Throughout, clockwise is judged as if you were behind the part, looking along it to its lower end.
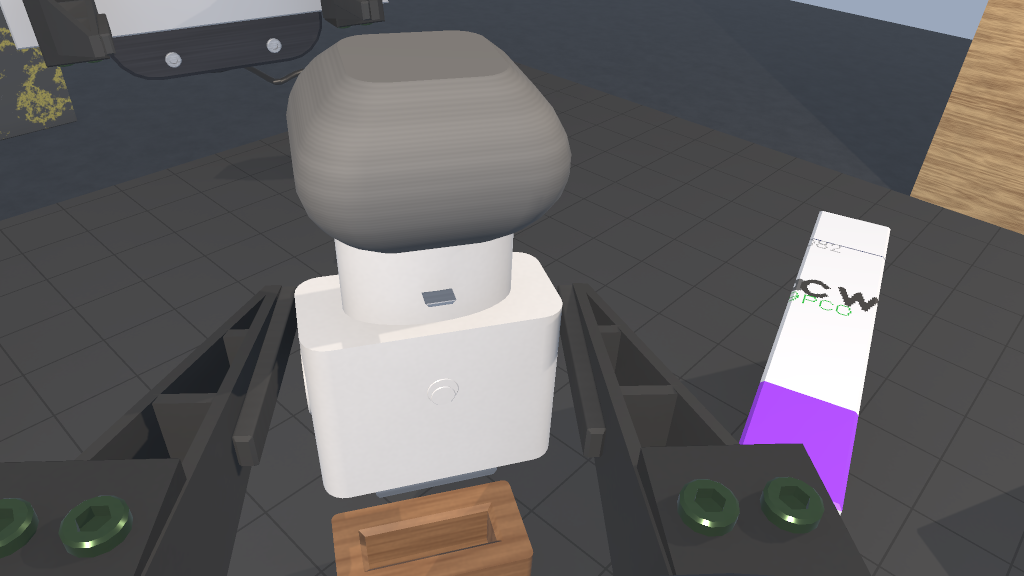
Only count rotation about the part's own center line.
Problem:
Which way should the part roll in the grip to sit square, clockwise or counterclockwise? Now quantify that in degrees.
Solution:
Clockwise, 13 deg
